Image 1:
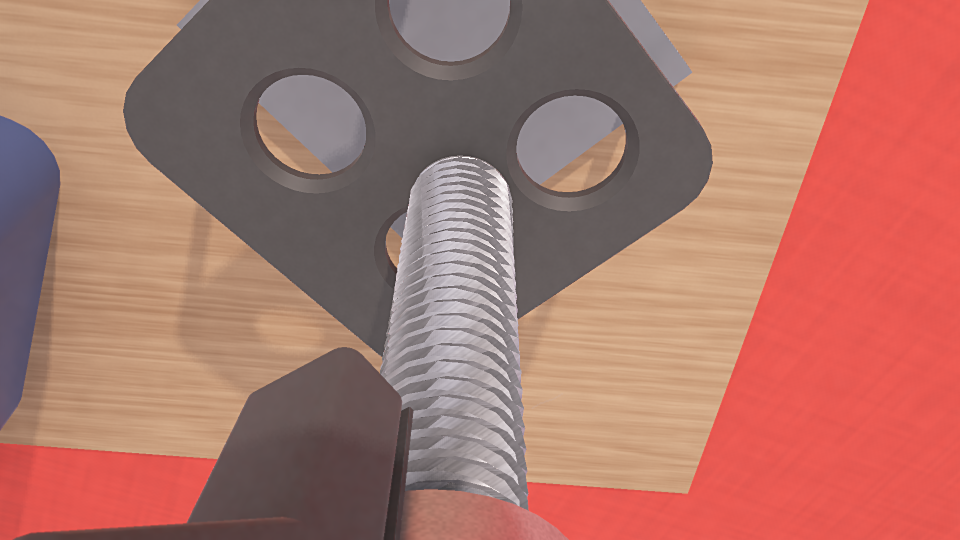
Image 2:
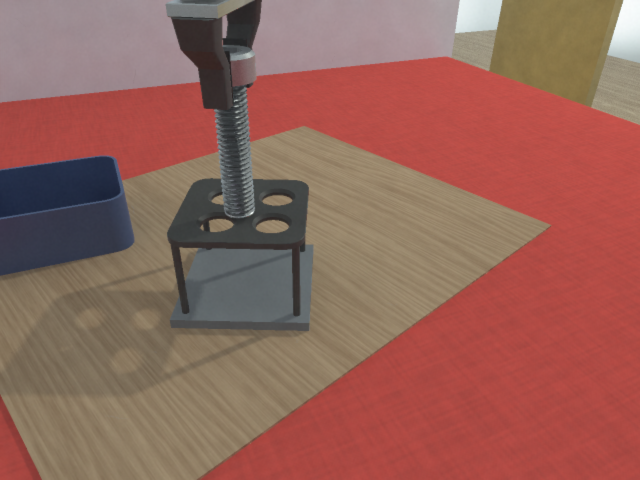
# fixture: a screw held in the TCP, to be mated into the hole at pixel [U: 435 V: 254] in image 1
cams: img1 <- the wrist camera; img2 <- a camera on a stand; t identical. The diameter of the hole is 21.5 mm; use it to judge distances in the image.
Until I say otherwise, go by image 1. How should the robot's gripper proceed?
Move the screw 4.3 mm to the left and 15.3 mm further from the camera. Then push it straight in.
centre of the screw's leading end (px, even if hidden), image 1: (461, 199)
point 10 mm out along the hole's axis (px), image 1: (432, 282)
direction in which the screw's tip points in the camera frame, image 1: [0.01, -0.55, 0.83]
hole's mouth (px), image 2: (216, 221)
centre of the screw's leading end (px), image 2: (239, 211)
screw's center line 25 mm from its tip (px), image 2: (236, 176)
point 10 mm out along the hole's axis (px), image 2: (215, 207)
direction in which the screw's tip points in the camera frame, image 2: [-0.01, 0.84, 0.54]
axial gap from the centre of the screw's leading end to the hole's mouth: 3.3 mm
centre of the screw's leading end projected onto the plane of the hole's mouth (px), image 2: (240, 216)
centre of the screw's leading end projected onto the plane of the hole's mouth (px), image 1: (461, 191)
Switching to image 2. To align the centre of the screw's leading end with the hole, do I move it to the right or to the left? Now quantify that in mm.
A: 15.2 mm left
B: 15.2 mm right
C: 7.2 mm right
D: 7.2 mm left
A
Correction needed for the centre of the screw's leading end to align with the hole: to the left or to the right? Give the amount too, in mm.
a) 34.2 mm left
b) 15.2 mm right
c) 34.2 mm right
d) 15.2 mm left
d
